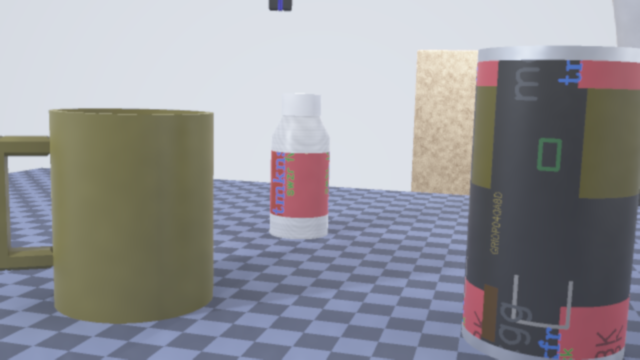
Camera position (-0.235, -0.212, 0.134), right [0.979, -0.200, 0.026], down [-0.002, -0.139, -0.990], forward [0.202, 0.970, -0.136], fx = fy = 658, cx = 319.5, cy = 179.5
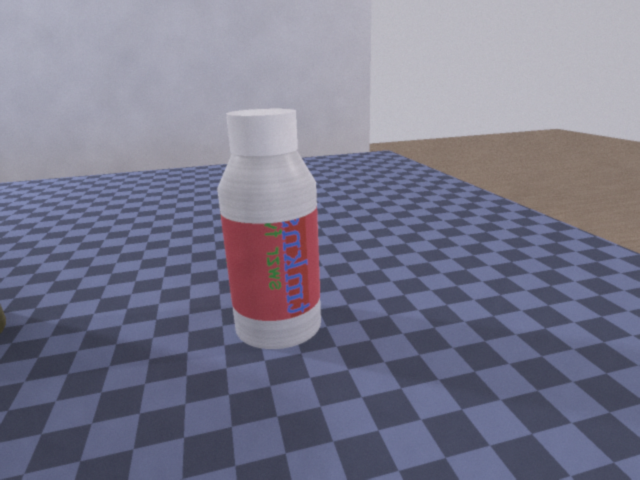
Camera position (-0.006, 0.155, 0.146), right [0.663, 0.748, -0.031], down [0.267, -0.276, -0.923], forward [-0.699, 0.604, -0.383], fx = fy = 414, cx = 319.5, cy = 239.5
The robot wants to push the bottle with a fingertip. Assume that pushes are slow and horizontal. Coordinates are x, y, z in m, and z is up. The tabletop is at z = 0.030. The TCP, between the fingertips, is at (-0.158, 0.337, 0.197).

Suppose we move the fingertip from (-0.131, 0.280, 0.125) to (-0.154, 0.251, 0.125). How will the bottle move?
It starts to tip over.
